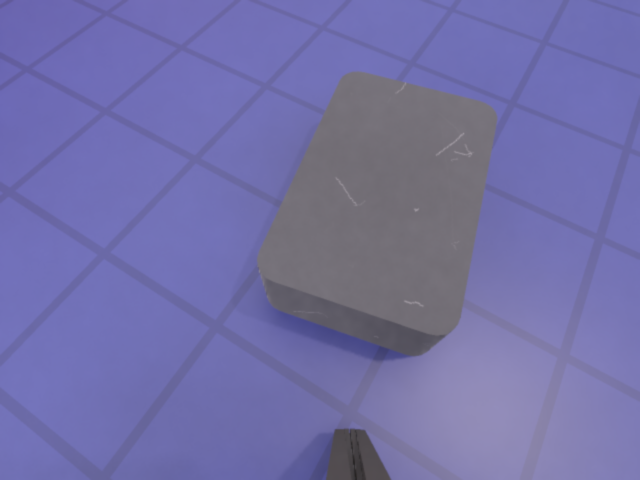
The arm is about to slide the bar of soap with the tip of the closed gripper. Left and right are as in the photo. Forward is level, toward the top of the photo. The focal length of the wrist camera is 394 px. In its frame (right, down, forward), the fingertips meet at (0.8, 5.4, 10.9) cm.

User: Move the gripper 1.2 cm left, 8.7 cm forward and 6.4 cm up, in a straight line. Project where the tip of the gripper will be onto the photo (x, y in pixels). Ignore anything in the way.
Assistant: (309, 15)

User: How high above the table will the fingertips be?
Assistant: 7.2 cm

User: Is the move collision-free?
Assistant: Yes.
